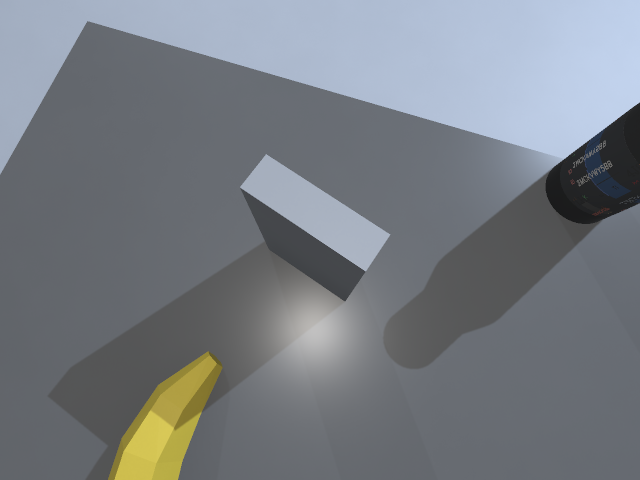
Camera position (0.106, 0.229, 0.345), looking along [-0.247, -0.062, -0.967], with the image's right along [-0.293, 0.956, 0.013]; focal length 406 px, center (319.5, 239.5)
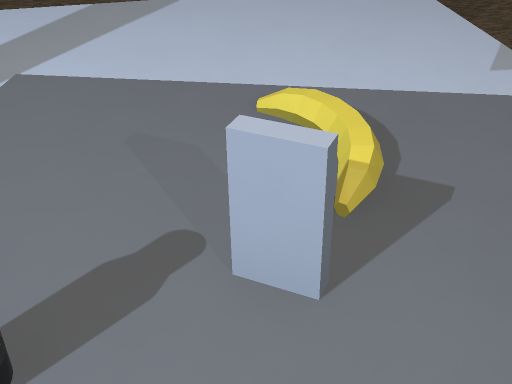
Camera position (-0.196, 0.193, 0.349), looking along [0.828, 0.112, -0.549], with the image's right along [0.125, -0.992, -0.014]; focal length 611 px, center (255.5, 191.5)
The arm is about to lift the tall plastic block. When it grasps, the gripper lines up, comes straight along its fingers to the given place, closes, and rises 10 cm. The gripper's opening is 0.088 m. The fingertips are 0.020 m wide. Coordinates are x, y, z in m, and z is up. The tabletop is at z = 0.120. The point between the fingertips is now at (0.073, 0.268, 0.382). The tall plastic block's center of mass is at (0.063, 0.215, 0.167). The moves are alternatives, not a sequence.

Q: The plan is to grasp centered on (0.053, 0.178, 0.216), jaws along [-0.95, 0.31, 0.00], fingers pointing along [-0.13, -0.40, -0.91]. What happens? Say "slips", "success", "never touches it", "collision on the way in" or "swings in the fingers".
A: never touches it

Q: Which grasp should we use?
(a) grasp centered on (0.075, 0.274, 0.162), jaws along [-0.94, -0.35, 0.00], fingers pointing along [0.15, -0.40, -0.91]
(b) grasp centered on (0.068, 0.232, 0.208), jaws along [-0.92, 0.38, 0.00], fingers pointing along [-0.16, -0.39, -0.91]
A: (b)
